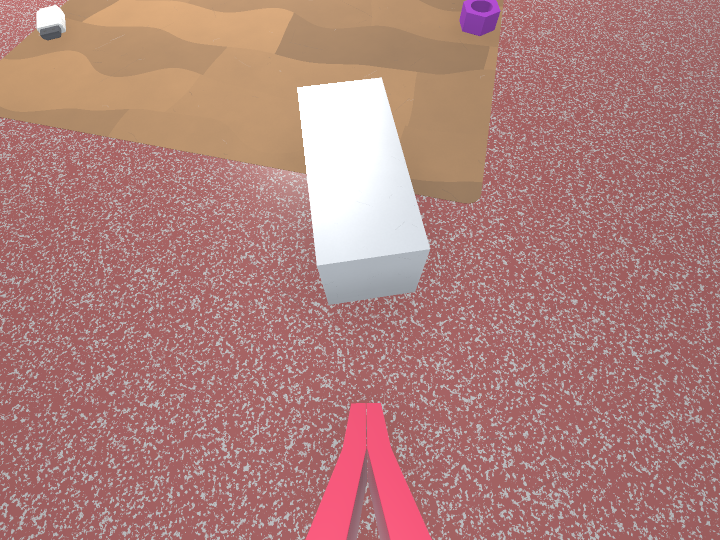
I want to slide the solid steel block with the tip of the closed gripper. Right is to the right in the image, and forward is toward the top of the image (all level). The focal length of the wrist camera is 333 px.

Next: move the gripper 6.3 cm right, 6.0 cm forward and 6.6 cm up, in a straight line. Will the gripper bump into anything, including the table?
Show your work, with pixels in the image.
Path of the gripper's tip: (366, 416) to (567, 196)
Height above the table: 0.8 cm to 7.4 cm
Nothing is in the way.
Answer: No
